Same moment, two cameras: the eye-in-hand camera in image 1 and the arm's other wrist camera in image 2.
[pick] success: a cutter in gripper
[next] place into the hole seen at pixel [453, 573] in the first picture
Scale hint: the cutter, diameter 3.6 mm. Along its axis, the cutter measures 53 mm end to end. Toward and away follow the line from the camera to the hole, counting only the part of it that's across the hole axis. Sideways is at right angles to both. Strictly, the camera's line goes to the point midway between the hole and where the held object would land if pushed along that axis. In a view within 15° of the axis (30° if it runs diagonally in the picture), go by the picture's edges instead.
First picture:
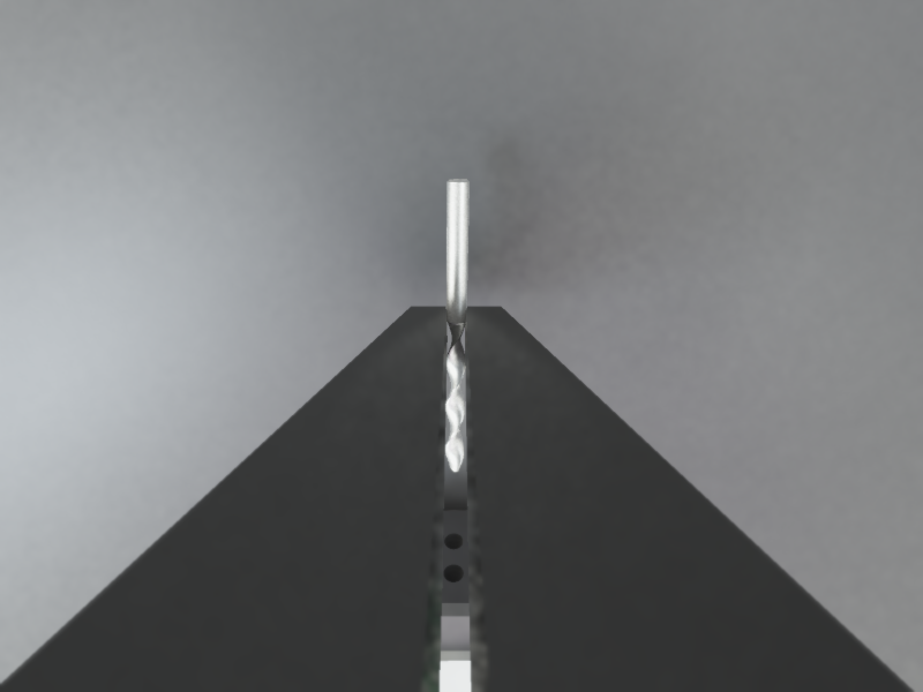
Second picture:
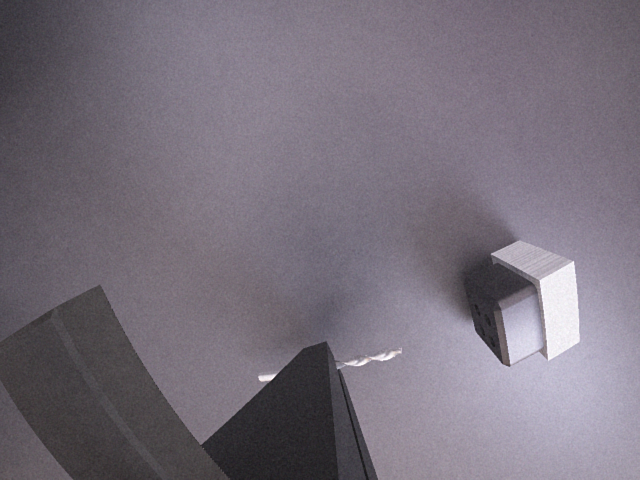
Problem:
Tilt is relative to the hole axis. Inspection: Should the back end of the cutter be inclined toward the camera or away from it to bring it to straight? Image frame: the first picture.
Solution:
The back end should be inclined 12° toward the camera.

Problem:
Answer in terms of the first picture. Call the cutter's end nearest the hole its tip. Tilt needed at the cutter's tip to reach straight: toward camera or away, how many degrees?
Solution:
Away, 12°

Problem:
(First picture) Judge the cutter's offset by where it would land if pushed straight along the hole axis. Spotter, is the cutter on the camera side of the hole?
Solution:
No

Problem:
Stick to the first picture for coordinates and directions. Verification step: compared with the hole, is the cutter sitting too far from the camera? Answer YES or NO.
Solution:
YES
